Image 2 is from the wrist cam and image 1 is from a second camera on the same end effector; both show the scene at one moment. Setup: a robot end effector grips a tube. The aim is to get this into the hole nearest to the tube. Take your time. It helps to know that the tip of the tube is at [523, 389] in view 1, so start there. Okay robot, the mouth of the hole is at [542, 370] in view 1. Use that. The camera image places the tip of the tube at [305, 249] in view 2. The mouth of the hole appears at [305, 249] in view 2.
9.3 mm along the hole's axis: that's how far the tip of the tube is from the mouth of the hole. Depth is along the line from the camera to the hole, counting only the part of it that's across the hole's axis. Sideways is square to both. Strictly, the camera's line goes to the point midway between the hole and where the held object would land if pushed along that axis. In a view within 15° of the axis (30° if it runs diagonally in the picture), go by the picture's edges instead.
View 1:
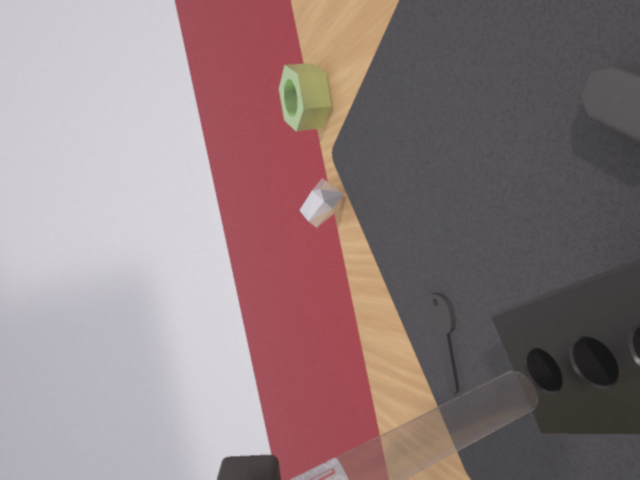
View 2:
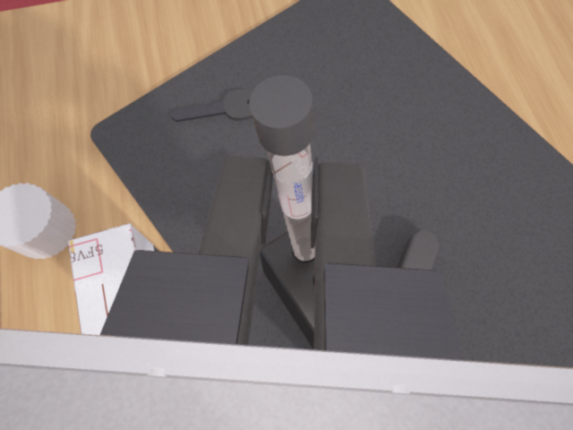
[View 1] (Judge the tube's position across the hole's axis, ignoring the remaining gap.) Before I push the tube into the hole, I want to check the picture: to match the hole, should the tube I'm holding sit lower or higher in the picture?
higher
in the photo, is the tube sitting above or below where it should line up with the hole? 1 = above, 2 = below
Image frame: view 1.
2
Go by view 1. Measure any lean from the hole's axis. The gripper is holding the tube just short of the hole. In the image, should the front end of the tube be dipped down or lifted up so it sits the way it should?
down
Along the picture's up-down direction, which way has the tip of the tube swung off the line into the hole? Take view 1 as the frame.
Upward
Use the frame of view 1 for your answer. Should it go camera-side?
No.
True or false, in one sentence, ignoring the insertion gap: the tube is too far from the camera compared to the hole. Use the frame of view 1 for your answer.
False, it is not too far from the camera.
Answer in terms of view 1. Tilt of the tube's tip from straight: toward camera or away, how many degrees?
Toward, 5°
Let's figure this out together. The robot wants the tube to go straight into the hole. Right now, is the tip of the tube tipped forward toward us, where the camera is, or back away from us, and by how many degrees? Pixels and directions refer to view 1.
Forward toward us, 5 degrees.
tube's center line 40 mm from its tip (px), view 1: [382, 462]
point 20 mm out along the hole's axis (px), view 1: [481, 396]
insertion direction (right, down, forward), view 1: [0.90, -0.20, 0.38]
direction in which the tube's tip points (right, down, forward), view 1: [0.90, -0.29, 0.32]
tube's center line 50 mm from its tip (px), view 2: [297, 202]
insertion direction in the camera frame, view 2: [-0.02, 0.34, 0.94]
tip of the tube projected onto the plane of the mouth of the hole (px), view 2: [304, 255]
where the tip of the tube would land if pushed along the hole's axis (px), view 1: [550, 377]
